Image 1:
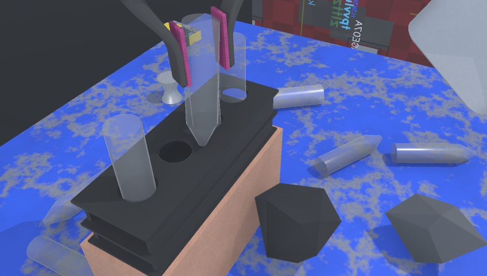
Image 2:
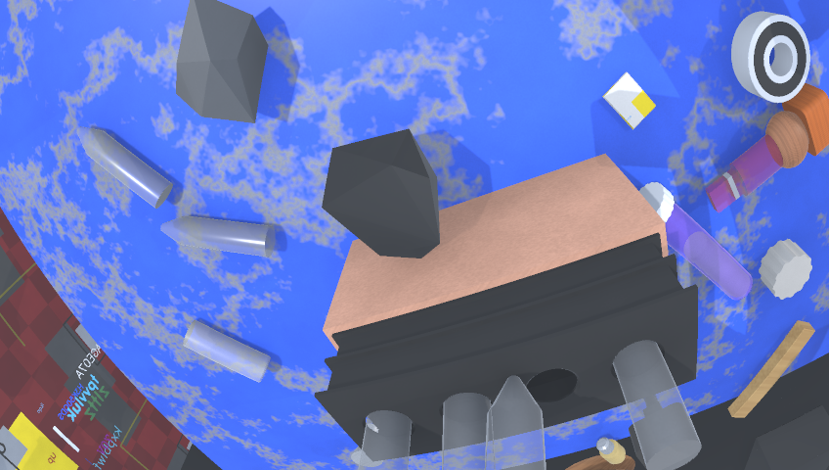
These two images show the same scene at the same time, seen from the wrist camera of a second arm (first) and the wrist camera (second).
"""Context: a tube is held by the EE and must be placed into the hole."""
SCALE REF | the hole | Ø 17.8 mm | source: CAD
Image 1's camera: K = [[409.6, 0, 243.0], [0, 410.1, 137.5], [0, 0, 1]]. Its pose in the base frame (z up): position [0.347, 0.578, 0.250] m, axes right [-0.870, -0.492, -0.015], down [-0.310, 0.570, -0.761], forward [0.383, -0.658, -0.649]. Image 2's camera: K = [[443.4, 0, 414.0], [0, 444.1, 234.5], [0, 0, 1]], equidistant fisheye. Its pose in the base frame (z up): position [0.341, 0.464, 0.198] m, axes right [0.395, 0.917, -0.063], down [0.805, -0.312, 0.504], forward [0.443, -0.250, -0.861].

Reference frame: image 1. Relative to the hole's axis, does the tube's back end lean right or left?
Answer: Right

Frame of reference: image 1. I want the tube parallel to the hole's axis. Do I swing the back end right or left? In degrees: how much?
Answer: Left, 4°

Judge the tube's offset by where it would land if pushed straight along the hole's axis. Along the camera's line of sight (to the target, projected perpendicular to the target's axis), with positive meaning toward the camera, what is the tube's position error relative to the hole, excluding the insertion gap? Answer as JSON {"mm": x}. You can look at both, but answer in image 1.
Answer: {"mm": -2}

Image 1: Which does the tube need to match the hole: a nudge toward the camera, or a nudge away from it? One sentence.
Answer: It needs a nudge toward the camera.

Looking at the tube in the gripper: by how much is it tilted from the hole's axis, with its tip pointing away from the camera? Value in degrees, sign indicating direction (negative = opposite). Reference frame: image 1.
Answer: -2
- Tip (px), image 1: (202, 143)
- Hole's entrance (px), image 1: (175, 150)
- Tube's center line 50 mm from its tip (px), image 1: (201, 60)
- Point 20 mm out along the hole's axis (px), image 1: (170, 120)
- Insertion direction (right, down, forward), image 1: [0.01, 0.76, 0.65]
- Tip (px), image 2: (513, 379)
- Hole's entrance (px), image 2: (552, 388)
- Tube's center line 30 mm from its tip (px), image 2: (515, 458)
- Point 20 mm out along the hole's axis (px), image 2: (562, 437)
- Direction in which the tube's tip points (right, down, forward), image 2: [0.14, -0.50, 0.86]
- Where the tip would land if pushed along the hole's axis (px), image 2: (513, 379)
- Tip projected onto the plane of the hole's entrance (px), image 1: (202, 144)

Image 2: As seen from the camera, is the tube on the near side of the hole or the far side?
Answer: near

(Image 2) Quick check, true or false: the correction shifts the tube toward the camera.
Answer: False

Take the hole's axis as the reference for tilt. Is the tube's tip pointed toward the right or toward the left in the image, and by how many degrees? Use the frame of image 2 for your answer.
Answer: Toward the right, 4°

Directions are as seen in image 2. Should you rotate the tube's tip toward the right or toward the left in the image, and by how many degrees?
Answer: Toward the left, 4°
